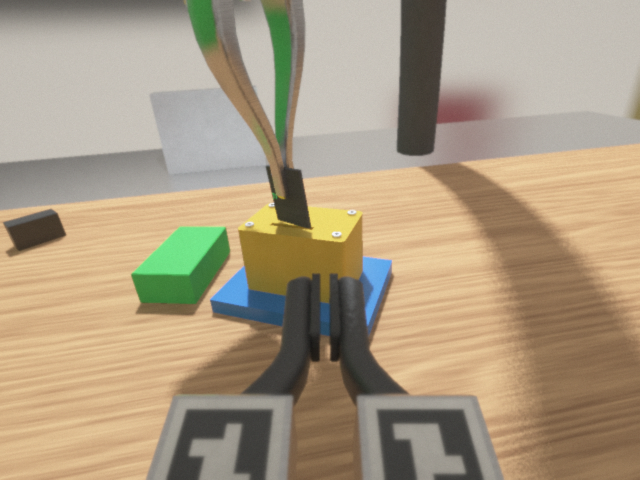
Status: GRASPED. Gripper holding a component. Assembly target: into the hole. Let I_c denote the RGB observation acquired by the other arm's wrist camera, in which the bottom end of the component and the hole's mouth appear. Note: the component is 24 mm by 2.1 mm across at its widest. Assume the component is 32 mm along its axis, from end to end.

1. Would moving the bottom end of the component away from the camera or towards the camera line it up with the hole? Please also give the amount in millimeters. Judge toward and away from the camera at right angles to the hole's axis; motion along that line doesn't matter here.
Away, 1 mm
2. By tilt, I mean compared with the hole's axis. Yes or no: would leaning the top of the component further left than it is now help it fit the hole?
no
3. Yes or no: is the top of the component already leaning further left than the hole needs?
yes
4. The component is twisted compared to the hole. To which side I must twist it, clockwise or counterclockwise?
Counterclockwise
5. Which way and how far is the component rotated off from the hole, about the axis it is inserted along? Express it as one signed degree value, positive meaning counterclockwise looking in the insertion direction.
-21°
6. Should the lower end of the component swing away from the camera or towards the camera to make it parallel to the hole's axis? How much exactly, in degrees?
Towards, 2 degrees
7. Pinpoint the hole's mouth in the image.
(291, 226)
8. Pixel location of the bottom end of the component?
(294, 223)
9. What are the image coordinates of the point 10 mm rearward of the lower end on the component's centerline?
(290, 207)
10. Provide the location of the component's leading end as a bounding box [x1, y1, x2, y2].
[277, 218, 311, 229]
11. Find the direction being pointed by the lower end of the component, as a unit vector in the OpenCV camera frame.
[0.14, 0.86, 0.49]
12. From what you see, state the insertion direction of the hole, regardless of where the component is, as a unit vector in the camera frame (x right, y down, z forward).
[0.05, 0.89, 0.46]
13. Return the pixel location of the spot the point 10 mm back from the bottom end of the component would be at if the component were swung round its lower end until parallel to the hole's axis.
(292, 206)
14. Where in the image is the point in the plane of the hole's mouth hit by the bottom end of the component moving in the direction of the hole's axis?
(294, 226)
